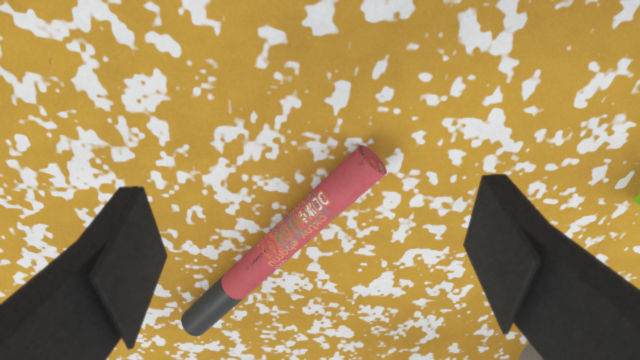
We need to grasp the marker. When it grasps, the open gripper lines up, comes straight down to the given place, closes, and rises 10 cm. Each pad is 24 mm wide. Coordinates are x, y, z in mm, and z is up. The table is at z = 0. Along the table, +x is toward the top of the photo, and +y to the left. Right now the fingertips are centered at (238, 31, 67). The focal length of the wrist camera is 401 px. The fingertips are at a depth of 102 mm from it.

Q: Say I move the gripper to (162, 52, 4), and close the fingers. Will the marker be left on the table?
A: No
